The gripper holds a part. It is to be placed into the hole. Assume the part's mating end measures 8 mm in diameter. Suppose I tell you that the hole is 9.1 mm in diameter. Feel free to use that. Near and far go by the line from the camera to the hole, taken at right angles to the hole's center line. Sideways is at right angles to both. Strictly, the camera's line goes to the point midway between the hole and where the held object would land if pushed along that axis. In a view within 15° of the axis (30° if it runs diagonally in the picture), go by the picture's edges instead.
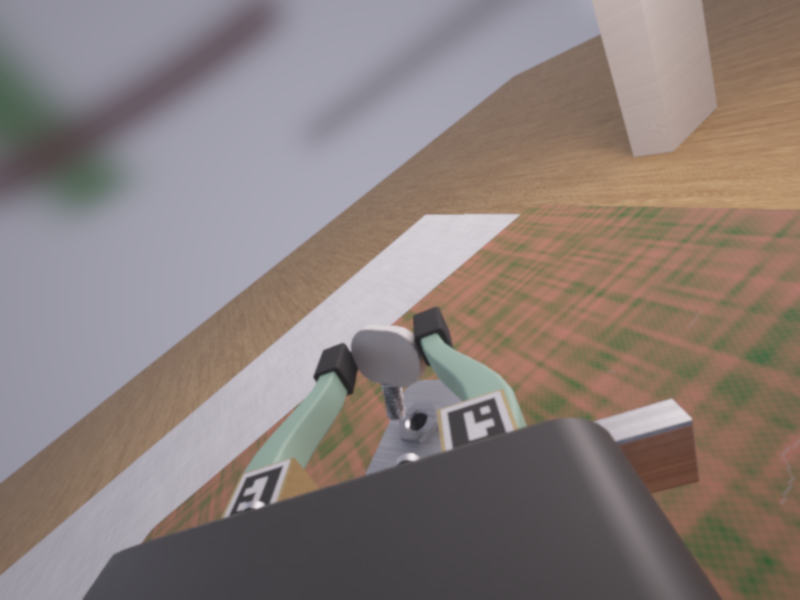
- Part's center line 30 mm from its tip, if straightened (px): (353, 368)
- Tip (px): (396, 415)
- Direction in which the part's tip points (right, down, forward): [0.15, 0.96, 0.24]
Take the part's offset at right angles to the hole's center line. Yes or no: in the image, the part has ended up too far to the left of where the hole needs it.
Yes
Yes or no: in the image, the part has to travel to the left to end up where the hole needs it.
No
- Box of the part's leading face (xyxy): [387, 410, 406, 421]
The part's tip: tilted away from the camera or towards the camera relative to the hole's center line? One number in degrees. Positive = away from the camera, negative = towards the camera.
-4
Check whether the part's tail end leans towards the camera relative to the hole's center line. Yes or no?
No
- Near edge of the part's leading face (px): (400, 419)
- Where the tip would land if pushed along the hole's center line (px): (408, 428)
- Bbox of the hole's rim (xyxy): [407, 411, 426, 430]
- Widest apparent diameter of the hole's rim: 22 px
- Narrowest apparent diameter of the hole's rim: 15 px
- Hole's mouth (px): (416, 420)
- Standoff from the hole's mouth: 9.1 mm
